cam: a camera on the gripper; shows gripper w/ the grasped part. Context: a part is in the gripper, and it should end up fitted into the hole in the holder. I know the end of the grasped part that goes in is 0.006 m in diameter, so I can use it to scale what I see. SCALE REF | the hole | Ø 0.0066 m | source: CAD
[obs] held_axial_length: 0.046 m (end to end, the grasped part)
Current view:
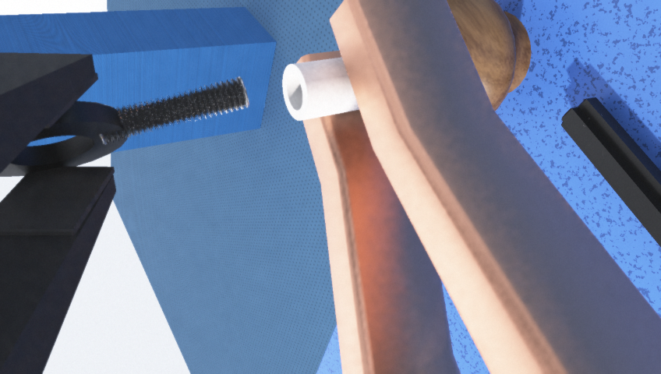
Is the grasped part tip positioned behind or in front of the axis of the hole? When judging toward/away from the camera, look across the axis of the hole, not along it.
Behind

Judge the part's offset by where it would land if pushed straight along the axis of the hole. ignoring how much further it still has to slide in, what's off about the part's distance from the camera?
it's too far

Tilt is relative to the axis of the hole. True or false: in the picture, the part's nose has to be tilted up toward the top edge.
False

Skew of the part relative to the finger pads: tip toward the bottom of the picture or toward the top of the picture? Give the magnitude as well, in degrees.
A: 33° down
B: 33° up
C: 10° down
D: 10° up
D

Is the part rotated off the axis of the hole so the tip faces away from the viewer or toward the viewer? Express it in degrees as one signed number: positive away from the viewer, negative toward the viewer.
-13

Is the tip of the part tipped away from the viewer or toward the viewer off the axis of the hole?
Toward

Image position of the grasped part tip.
(244, 92)

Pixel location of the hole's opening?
(294, 92)

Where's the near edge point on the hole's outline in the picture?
(302, 91)

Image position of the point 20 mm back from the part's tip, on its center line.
(132, 120)

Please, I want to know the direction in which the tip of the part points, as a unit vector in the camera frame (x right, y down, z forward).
[0.93, -0.28, 0.23]

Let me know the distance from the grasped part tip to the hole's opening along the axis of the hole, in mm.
8.3

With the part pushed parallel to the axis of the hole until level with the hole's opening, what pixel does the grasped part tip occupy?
(285, 85)

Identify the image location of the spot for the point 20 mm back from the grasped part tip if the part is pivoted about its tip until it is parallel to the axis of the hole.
(131, 109)

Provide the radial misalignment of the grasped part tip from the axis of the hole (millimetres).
3.7
